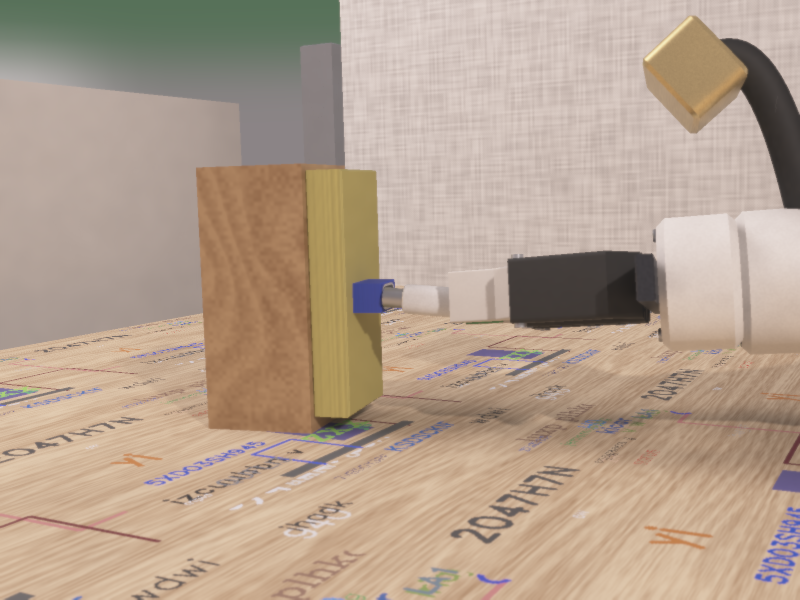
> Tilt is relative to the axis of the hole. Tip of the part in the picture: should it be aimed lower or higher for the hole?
lower
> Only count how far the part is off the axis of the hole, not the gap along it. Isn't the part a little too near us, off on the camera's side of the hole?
Yes
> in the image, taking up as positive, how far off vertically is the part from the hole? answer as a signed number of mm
-1 mm
